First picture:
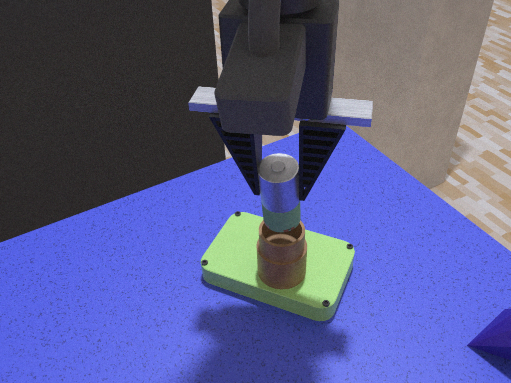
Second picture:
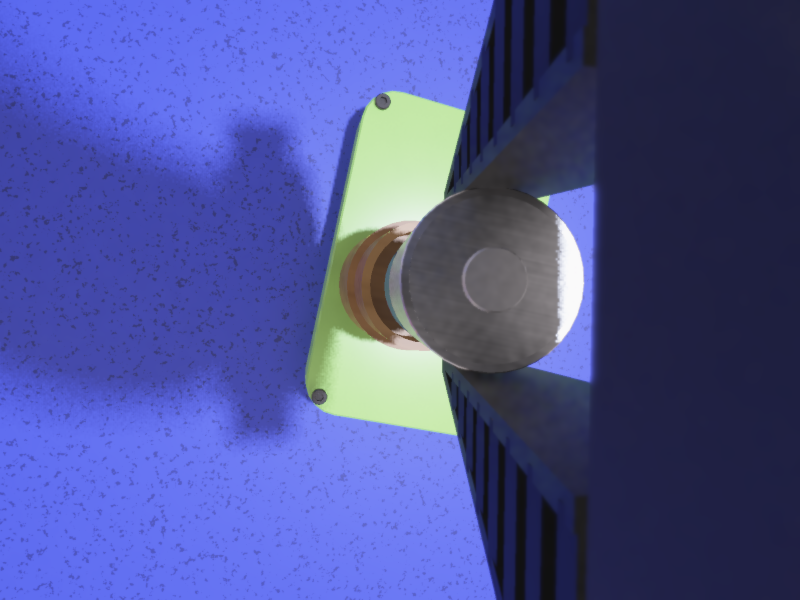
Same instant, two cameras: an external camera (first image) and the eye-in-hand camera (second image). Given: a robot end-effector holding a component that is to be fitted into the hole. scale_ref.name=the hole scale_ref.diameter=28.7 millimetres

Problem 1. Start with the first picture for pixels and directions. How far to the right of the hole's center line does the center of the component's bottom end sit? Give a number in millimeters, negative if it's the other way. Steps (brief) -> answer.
Tip at [282, 217], hole at [281, 229]
Gap along the axis ≈ 11.0 mm
Pushed straight in, it lands at [282, 229]
Its miss has a component of 0.2 px to the right
Scale that way ≈ 1.41 px/mm
Offset = 0.2 / 1.41 = 0.1 mm
Final answer: 0.1
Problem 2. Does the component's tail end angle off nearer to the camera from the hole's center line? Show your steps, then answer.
If it were straight, the component would be seen about 46° from end-on
It's seen about 39° from end-on
Its tail end leans 46 - 39 = 7° nearer to the camera, so its tip points further from the camera
Final answer: yes
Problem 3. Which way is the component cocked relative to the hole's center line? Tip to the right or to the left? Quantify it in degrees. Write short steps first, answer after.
Tip at [282, 217]
50 mm back along its center line: [278, 167]
If it were straight, that would be at [282, 161]
The difference has a component of 3.9 px to the left
At about 1.6 px/mm, that's 3.9 / 1.6 = 2.4 mm
Its tail end leans asin(2.4 / 50) = 3° that way, so its tip points to the right
Final answer: right, 3 deg
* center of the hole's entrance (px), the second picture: [426, 286]
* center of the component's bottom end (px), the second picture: [440, 286]
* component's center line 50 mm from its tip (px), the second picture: [493, 279]
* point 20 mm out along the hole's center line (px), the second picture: [448, 287]
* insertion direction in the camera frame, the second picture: [-0.19, -0.03, 0.98]
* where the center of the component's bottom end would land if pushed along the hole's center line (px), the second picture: [428, 286]
